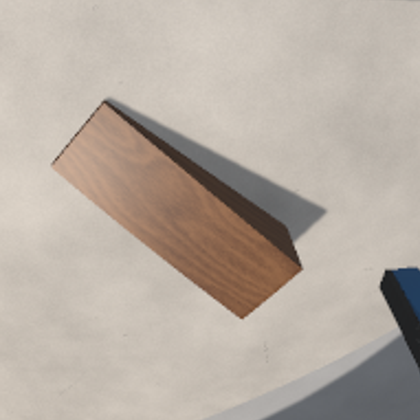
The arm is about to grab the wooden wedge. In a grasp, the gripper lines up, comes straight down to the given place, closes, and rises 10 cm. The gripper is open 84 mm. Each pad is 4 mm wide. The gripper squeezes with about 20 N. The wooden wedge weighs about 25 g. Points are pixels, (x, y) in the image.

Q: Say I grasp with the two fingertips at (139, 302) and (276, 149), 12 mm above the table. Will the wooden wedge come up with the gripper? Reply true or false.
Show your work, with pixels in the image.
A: Way in: clear.
The fingers overlap it by 7 mm from their tips.
Width at the pads: 31 mm
Once gripped, the pads press on it about 5° from head-on.
Weight: about 25 g
Center of mass: (202, 227), 1 mm horizontally from the middle of where it's gripped
The pads can hold that.
Answer: true
